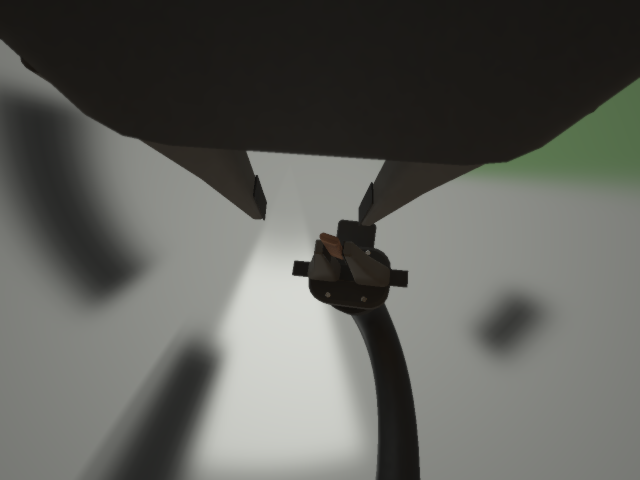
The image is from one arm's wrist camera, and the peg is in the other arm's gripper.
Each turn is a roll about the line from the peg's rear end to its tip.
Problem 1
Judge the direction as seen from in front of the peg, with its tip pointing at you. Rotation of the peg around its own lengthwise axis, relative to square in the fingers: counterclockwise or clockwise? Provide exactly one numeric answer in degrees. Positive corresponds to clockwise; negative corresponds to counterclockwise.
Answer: 15
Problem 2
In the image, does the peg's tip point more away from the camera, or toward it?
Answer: Toward
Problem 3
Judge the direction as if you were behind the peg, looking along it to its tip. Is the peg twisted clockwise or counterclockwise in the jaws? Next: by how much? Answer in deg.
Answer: 15° counterclockwise
